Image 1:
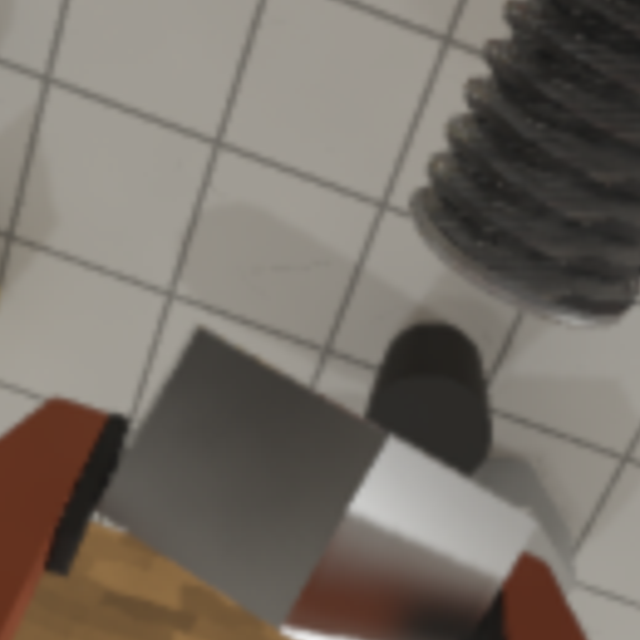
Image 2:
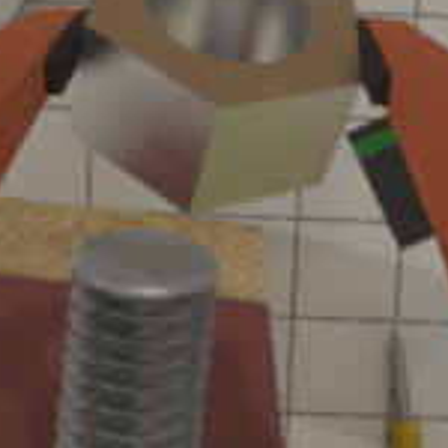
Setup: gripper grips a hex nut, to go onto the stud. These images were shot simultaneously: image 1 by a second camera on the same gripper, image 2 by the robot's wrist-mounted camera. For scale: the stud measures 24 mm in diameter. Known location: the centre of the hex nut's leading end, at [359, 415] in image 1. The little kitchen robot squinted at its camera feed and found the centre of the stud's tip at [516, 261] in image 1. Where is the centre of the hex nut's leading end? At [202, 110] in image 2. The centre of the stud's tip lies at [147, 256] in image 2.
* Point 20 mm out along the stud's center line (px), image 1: [425, 426]
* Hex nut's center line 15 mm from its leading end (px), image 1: [288, 539]
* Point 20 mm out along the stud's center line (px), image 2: [160, 134]
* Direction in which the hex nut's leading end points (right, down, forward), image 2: [-0.21, 0.79, 0.57]
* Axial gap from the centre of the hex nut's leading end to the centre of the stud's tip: 24 mm
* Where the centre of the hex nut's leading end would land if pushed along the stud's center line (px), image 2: [186, 251]
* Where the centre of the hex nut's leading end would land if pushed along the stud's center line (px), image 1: [459, 221]
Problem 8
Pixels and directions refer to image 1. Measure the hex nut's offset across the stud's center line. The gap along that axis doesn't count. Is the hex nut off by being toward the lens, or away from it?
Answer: Away from the lens, 2 mm.
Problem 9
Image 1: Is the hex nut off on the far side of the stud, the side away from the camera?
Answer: Yes
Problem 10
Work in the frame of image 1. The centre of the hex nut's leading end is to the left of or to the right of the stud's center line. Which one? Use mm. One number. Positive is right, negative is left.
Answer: -7
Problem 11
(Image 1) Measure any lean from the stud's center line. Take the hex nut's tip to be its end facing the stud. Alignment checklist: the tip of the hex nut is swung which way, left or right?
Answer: right
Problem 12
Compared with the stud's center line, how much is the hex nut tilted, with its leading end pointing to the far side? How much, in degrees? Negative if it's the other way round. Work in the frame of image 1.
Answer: 28.0
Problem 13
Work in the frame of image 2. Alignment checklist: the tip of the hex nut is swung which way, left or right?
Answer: left
